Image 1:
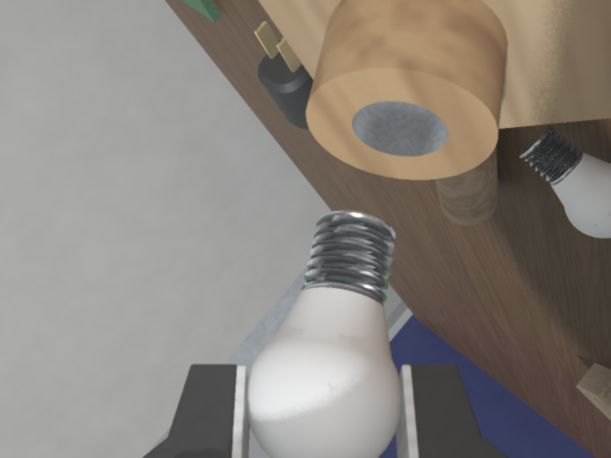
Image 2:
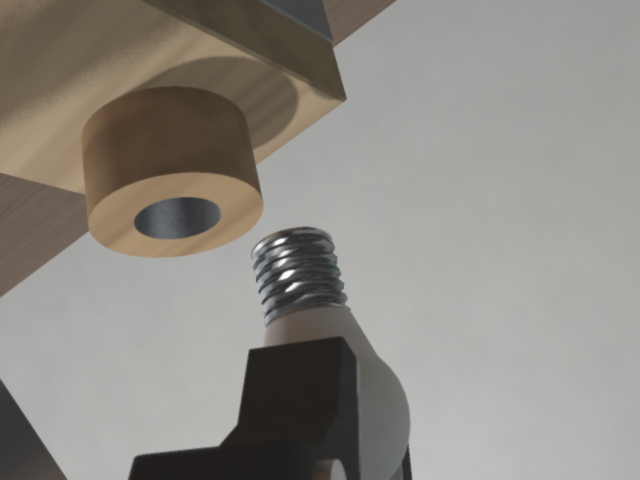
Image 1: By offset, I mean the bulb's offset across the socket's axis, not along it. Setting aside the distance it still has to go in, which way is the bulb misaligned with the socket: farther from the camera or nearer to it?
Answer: Farther

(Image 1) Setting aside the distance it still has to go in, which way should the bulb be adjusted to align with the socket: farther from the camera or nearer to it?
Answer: Nearer

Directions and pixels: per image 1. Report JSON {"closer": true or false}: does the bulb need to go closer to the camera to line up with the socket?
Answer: {"closer": true}

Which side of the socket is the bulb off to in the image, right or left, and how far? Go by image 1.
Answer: Left, 3.2 mm
